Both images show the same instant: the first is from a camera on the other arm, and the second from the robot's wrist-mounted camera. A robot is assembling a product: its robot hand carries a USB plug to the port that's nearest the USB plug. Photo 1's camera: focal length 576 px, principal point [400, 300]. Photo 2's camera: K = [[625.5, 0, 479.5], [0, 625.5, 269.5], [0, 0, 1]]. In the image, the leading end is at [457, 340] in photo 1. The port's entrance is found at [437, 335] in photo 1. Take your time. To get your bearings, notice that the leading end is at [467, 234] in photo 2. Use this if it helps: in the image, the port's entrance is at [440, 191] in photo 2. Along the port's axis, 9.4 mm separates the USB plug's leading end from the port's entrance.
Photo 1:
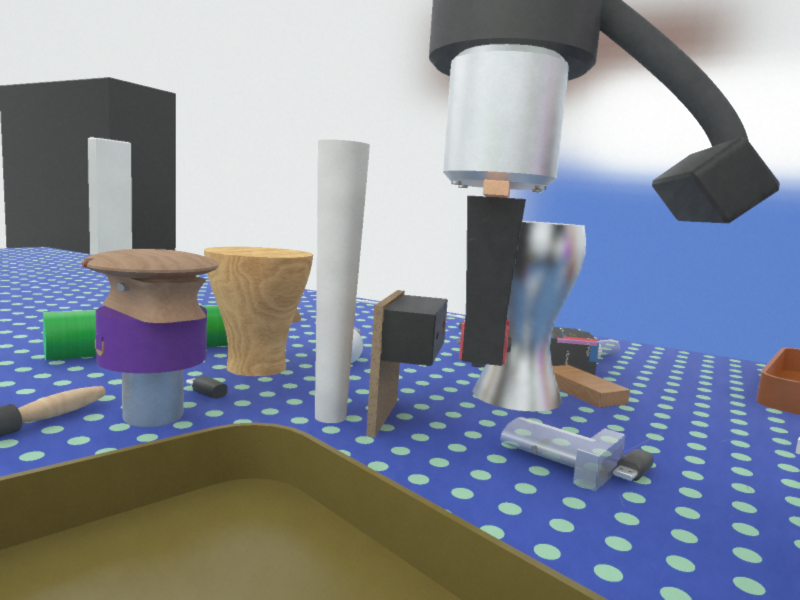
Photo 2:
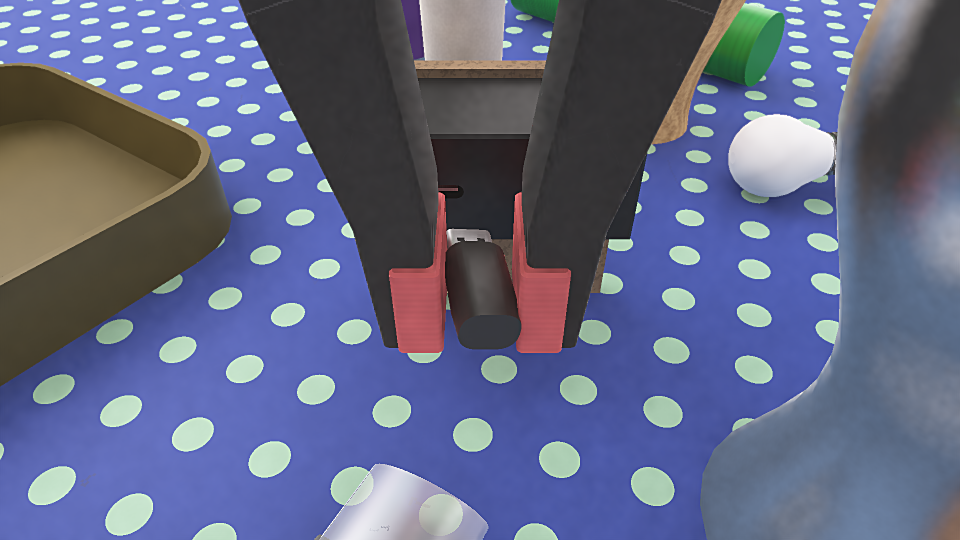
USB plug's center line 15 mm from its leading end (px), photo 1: [489, 343]
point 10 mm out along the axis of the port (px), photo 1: [458, 337]
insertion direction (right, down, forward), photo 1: [-0.98, -0.09, 0.18]
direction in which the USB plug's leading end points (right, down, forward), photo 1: [-1.00, -0.07, 0.03]
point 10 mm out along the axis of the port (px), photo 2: [437, 223]
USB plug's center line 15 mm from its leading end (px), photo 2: [480, 289]
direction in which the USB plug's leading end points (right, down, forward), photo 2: [-0.15, -0.65, 0.75]
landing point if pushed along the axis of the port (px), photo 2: [468, 203]
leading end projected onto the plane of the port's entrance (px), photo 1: [438, 338]
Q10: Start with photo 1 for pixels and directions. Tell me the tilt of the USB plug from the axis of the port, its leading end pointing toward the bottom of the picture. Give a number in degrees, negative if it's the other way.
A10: 2
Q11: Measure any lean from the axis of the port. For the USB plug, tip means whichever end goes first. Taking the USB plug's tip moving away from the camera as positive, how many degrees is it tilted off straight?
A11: -9°
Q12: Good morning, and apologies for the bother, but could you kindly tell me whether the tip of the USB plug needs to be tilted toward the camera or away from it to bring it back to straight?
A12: Away
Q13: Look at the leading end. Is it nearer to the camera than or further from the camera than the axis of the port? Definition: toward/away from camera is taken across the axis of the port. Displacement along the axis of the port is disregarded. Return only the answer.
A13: further
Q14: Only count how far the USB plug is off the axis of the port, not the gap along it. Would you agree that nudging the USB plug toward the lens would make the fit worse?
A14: No
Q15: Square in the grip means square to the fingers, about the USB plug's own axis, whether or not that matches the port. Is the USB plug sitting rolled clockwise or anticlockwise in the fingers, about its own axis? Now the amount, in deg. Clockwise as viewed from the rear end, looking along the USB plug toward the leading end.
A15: 9 degrees clockwise
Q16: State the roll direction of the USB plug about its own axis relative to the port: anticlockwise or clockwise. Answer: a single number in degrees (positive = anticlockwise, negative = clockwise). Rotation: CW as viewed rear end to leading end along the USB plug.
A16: -9
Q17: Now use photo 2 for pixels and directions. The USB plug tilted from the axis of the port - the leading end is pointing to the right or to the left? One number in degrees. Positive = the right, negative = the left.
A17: -9
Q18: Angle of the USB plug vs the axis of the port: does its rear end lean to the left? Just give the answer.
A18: no
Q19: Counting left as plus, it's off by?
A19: -5.4 mm
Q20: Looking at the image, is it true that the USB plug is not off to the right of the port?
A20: No
